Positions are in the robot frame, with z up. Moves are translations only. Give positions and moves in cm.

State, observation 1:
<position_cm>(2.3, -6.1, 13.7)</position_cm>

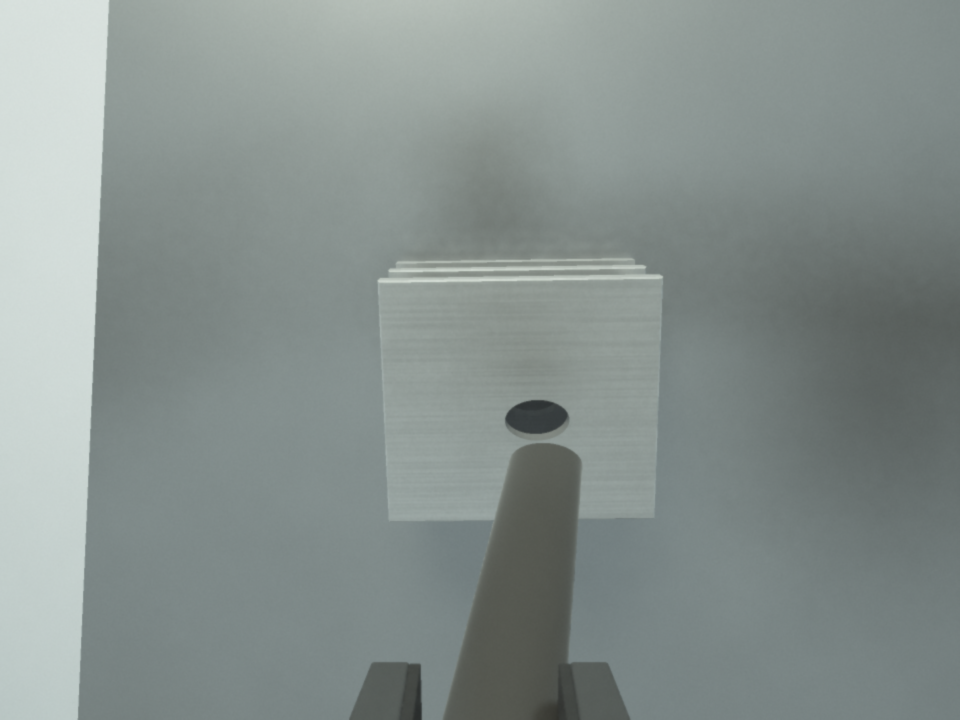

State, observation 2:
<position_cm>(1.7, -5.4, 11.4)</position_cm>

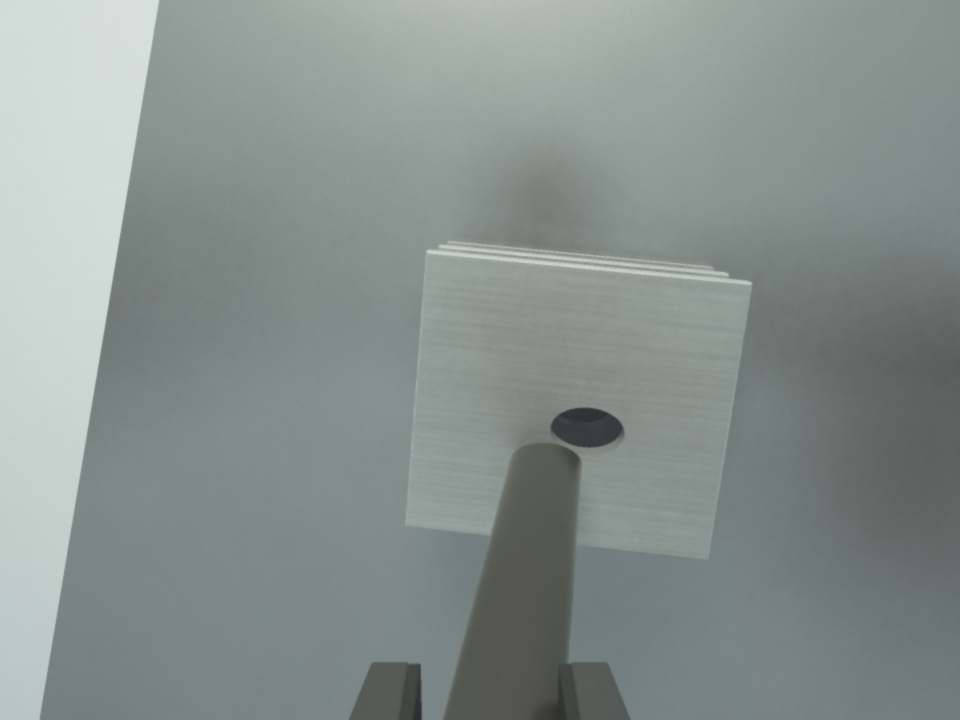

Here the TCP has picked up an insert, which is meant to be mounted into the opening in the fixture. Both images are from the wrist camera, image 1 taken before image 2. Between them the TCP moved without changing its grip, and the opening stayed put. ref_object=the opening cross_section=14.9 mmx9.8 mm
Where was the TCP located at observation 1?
(2.3, -6.1, 13.7)
